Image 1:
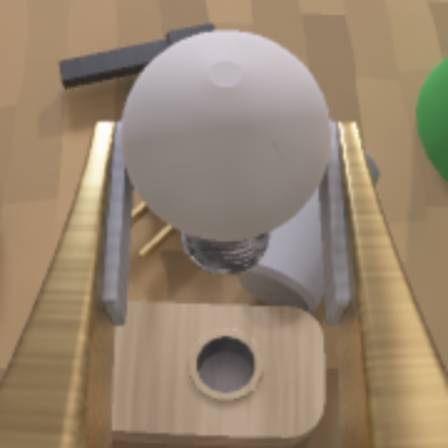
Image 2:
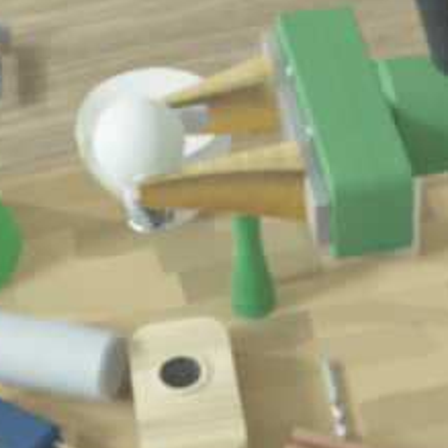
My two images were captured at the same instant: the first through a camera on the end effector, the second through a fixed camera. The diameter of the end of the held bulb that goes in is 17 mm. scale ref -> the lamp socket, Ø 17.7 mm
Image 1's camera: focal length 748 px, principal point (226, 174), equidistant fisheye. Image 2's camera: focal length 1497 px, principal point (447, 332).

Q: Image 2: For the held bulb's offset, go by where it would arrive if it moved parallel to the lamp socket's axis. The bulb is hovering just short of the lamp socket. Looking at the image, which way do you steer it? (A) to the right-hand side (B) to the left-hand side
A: A
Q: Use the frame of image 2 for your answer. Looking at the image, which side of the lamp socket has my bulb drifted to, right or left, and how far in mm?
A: Left, 2.2 mm
